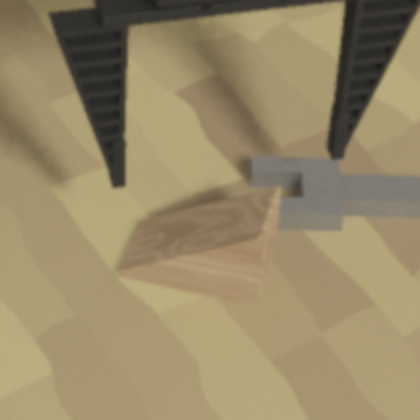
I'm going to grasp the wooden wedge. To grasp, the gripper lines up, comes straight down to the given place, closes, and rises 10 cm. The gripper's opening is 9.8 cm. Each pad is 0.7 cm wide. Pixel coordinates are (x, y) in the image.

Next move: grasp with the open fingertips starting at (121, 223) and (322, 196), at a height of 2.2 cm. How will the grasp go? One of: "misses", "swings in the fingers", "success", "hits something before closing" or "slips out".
slips out
